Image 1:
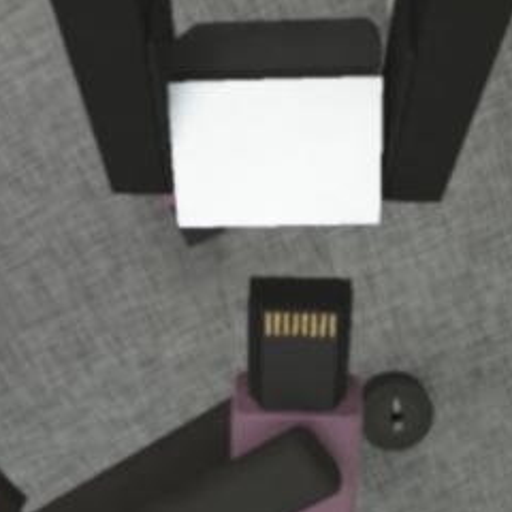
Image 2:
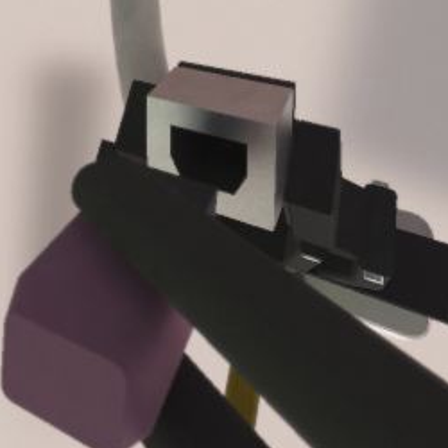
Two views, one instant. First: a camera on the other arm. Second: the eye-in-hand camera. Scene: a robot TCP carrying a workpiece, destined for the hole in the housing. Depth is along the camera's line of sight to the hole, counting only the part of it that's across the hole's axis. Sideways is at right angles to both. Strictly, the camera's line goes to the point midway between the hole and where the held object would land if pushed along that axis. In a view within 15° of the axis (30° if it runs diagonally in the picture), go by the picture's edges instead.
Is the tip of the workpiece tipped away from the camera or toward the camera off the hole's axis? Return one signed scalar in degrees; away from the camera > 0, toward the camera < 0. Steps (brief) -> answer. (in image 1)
Tip at (300, 293)
20 mm back along its center line: (296, 403)
If it were straight, that would be at (303, 411)
The difference has a component of 6.9 px away from the camera
At about 2.54 px/mm, that's 6.9 / 2.54 = 2.7 mm
Its tail end leans asin(2.7 / 20) = 8° that way, so its tip points toward the camera
So: -8

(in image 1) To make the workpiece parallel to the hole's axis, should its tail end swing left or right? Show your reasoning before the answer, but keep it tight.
Tip at (300, 293)
20 mm back along its center line: (296, 403)
If it were straight, that would be at (303, 411)
The difference has a component of 6.1 px left
At about 6.07 px/mm, that's 6.1 / 6.07 = 1.0 mm
Its tail end leans asin(1.0 / 20) = 3° that way, so its tip points right
So: Right

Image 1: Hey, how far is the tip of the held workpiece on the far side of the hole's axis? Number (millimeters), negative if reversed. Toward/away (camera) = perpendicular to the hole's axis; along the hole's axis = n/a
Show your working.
Image 1: tip at (300, 293), hole at (283, 203)
Image 2: tip at (175, 202), hole at (207, 160)
Let g be the gap along the axis, d the offset away from image 1's camera, and s the offset to the right in image 1
s ≈ 2.3 mm
In image 1 it looks 13.3 mm out along the axis: 0.97 g - 0.24 d = 13.3
In image 2 it looks 10.5 mm out along the axis: 0.58 g - 0.75 d + 0.31 s = 10.5
Solving: g = 13.0 mm, d = -3.0 mm
So: -3.0

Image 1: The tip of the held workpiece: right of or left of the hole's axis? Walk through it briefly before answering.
Tip at (300, 293), hole at (283, 203)
Gap along the axis ≈ 12.9 mm
Pushed straight in, it lands at (298, 207)
Its miss has a component of 15.6 px right
Scale that way ≈ 6.73 px/mm
Offset = 15.6 / 6.73 = 2.3 mm
So: Right
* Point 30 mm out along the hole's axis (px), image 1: (288, 388)
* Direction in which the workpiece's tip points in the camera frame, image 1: [0.02, -0.78, -0.62]
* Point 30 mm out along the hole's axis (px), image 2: (154, 247)
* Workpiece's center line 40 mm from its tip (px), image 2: (91, 333)
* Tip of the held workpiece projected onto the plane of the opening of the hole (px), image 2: (196, 169)
